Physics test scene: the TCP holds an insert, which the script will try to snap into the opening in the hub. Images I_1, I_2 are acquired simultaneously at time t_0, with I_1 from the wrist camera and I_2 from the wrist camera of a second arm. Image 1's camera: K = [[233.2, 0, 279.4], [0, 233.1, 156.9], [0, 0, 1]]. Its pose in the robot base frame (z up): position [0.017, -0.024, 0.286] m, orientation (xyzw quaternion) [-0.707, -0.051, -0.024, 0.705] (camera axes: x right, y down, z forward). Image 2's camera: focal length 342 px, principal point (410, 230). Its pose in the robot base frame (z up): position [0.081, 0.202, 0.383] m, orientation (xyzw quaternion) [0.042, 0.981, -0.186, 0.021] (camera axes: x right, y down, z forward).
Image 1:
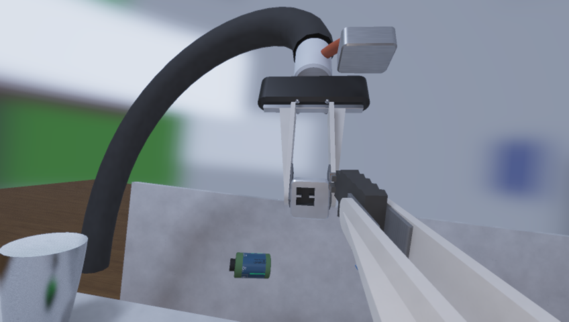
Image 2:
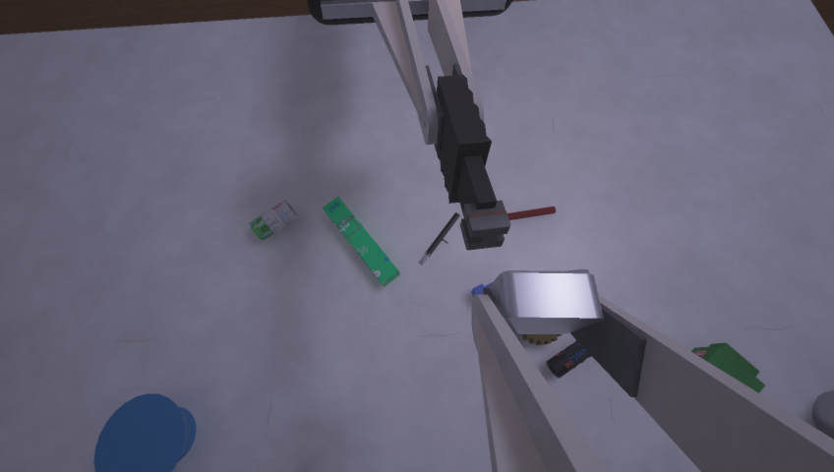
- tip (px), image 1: (336, 180)
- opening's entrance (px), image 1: (305, 196)
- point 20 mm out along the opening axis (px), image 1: (304, 202)
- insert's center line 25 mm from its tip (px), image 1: (345, 191)
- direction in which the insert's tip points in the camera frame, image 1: [-0.02, -0.21, 0.98]
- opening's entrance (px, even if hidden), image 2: (545, 282)
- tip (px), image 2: (488, 239)
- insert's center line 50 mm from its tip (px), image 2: (457, 139)
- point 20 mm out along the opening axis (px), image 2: (537, 233)
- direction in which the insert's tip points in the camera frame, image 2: [0.14, 0.83, -0.55]
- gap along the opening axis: 9.8 mm
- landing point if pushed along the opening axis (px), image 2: (490, 266)
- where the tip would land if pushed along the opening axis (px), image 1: (335, 178)
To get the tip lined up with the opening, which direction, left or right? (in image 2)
right
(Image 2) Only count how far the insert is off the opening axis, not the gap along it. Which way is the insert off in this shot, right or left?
It's off to the left.
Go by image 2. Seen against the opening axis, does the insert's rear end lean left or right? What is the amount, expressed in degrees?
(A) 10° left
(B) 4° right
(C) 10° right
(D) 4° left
A
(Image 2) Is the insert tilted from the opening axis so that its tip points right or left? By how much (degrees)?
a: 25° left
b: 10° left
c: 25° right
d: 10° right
d
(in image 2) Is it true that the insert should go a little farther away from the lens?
Yes
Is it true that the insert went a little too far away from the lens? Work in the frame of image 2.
No
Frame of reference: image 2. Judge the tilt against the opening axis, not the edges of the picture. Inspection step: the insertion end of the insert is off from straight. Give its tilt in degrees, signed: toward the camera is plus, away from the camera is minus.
5°
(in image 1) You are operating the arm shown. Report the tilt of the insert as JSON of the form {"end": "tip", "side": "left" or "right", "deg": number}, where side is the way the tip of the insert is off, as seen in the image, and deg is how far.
{"end": "tip", "side": "left", "deg": 8}
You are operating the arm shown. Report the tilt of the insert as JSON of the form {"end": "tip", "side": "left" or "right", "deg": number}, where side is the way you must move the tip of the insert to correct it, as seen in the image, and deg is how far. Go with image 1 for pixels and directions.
{"end": "tip", "side": "right", "deg": 8}
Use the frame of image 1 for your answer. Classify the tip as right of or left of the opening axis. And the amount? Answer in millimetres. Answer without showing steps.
right, 24.8 mm
